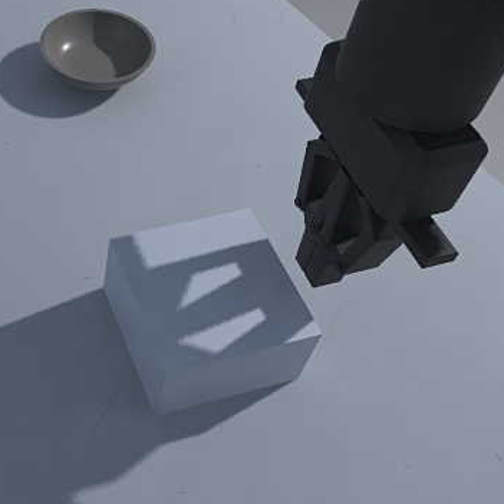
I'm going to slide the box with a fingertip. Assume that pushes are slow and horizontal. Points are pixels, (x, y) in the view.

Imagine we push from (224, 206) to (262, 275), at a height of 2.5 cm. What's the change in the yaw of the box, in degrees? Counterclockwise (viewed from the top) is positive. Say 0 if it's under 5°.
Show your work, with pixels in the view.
In the view, it goes mostly down.
The center of mass is at (204, 308). Projected to the push's height, it's at (205, 304).
The push's line passes right of the center of mass.
Pushing down, right of the center of mass, turns it clockwise.
Answer: -30
